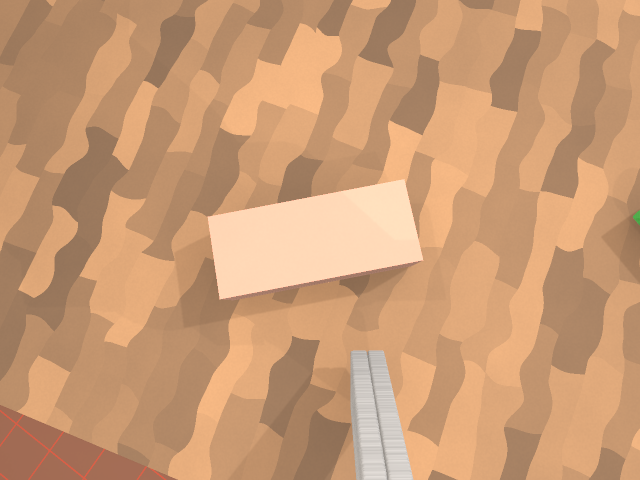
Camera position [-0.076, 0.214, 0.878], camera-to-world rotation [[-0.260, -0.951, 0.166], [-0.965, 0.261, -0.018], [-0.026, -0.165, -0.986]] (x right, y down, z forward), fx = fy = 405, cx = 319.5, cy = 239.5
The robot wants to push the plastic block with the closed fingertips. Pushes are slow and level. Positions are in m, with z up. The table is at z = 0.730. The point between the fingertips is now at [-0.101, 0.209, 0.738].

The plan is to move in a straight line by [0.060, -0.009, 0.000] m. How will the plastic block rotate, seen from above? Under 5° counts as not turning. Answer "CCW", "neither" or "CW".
CCW

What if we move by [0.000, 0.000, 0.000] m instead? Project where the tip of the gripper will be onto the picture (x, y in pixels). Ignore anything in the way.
[366, 378]

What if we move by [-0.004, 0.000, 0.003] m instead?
[370, 393]
